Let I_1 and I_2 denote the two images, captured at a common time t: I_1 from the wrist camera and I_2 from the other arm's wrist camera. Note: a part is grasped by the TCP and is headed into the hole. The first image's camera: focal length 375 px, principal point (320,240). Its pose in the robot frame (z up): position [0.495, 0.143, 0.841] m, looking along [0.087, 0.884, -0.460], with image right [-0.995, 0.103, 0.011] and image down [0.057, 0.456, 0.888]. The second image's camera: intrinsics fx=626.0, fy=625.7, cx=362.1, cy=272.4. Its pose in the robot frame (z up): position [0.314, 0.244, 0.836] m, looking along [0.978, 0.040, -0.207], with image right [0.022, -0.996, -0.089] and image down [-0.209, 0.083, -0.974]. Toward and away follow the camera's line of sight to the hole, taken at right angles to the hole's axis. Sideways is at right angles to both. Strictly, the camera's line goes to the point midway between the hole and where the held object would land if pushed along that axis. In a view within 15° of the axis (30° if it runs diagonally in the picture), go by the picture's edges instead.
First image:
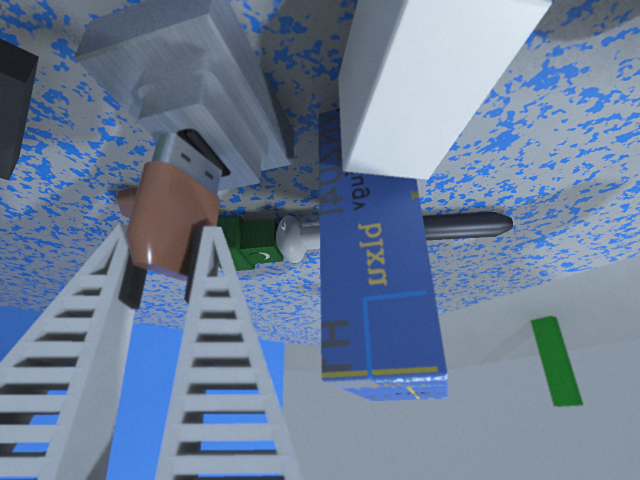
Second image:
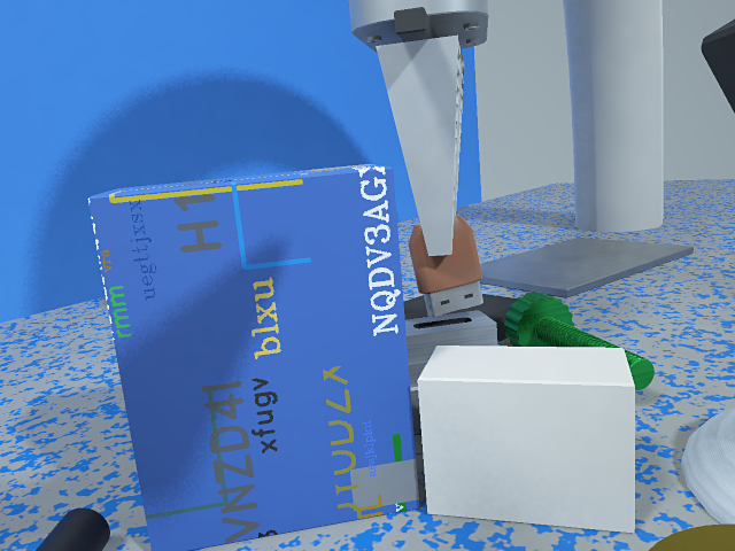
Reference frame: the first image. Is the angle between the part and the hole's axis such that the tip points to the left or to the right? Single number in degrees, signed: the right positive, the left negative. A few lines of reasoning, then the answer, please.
Tip at (192,154)
30 mm back along its center line: (169,258)
If it were straight, that would be at (174,252)
The difference has a component of 4.4 px to the left
At about 4.35 px/mm, that's 4.4 / 4.35 = 1.0 mm
Its back end leans asin(1.0 / 30) = 2° that way, so its tip points to the right
Final answer: 2
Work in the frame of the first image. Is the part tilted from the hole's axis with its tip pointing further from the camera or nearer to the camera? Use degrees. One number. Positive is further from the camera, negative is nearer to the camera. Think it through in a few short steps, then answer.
If it were straight, the part would be seen about 52° from end-on
It's seen about 62° from end-on
Its back end leans 62 - 52 = 10° further from the camera, so its tip points nearer to the camera
Final answer: -10
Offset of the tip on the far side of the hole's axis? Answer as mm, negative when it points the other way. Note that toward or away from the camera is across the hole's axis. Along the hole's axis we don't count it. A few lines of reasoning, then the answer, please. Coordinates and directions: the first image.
The first image: tip at (192,154), hole at (205,155)
The second image: tip at (456,309), hole at (442,322)
Let g be the gap along the axis, d the offset away from the first image's camera, and s the offset to the right in the first image
s ≈ -3.5 mm
In the first image it looks 0.7 mm out along the axis: 0.78 g + 0.62 d + 0.01 s = 0.7
In the second image it looks 5.3 mm across the axis (right is positive): -0.92 d - 0.39 s = 5.3
Solving: g = 4.3 mm, d = -4.3 mm
Final answer: -4.3
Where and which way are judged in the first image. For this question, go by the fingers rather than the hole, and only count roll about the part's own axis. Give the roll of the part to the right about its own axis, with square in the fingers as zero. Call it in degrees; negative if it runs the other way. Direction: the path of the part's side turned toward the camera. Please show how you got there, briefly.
Across its tip, its midline runs from (163,132) to (216,173)
Square in the fingers, that would run from (181,131) to (201,173)
So it's rolled about 26° to the left
Final answer: -26
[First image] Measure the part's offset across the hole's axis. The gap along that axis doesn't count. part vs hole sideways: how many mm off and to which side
3.5 mm, left
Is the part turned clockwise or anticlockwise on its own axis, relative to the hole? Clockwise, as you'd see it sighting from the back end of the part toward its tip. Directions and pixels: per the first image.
anticlockwise
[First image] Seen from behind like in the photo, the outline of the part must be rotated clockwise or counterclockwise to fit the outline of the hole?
clockwise
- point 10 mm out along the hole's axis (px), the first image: (200,182)
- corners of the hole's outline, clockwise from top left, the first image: (172,131), (193,126), (233,174), (215,178)
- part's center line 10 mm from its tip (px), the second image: (450,283)
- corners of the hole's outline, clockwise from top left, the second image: (411,324), (468,316), (474,321), (415,329)
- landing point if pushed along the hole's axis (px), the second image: (456,320)
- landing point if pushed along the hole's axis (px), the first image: (194,142)
